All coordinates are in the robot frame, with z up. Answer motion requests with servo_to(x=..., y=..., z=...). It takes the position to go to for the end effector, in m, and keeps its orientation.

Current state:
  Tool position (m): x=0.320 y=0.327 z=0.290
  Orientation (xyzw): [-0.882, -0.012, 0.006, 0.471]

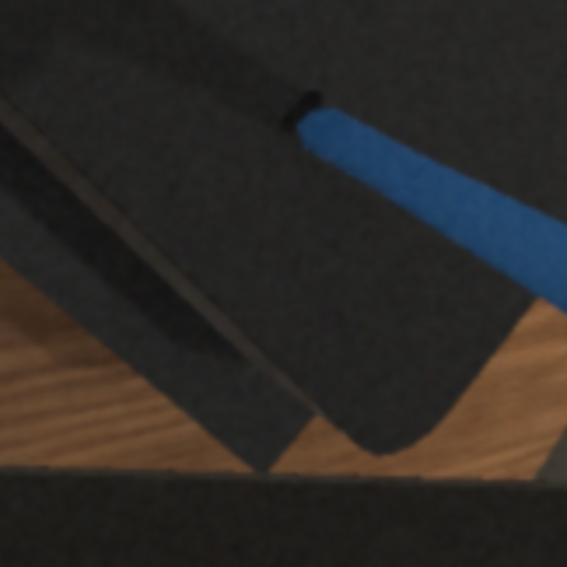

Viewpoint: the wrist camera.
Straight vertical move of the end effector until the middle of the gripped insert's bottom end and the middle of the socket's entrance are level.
servo_to(x=0.320, y=0.327, z=0.290)
